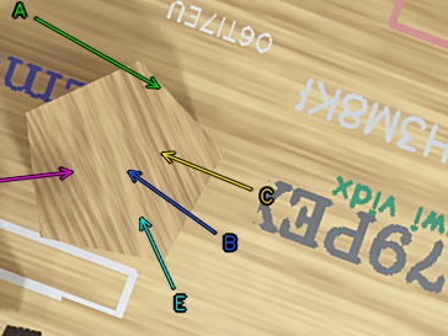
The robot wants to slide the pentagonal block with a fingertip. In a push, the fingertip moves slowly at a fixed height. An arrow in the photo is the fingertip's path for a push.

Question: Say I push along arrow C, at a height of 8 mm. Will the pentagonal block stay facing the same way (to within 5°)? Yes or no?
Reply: No
